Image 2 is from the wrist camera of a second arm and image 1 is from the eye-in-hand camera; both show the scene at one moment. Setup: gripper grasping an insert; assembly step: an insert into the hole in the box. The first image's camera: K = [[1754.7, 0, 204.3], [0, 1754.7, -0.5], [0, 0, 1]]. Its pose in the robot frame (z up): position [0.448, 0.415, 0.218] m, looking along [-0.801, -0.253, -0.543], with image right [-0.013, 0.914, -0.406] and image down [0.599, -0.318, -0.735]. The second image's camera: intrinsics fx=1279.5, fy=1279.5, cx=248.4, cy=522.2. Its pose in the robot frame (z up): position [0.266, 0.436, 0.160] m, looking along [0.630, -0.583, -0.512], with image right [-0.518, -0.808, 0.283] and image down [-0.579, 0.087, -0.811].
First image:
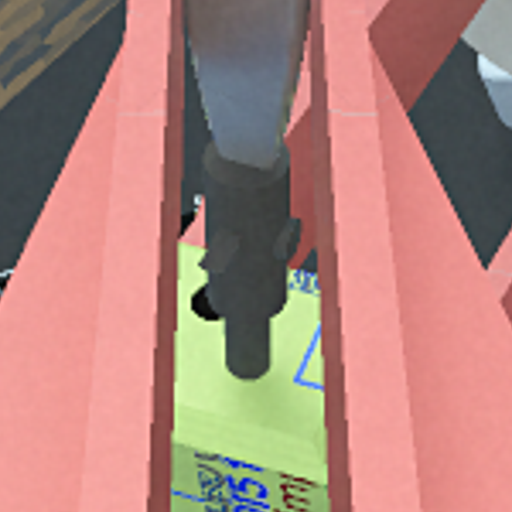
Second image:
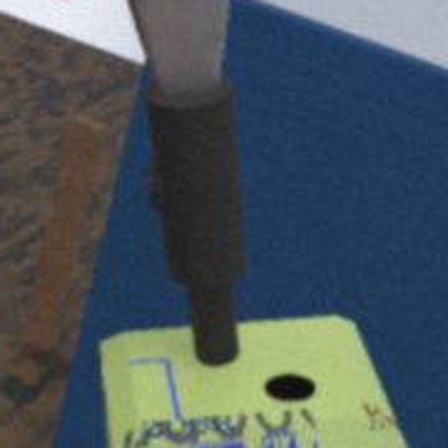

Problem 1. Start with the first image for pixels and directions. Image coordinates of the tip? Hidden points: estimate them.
x=248, y=362
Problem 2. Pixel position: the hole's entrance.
x=215, y=301
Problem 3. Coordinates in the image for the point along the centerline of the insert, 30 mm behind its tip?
x=246, y=100
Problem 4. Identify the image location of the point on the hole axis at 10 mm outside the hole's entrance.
x=202, y=223
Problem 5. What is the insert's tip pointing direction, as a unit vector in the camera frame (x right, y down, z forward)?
[0.02, 0.78, 0.63]
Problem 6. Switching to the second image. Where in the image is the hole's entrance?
x=290, y=387
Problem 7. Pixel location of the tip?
x=217, y=354
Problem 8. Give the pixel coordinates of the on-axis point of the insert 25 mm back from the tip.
x=187, y=77
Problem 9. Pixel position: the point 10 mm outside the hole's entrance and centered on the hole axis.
x=293, y=282
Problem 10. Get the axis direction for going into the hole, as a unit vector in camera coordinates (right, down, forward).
[0.00, 0.78, 0.63]
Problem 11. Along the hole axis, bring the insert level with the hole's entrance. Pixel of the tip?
x=217, y=357
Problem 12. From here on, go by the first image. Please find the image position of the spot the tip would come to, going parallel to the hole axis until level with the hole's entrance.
x=248, y=365
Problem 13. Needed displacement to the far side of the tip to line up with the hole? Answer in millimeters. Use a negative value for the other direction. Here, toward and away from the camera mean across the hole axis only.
8
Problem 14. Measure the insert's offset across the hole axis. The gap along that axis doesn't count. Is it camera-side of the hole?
Yes.
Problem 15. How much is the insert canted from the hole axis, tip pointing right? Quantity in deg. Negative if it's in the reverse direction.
-5
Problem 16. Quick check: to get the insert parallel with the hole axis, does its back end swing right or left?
Left
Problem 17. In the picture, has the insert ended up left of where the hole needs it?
No
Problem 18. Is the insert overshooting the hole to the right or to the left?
right
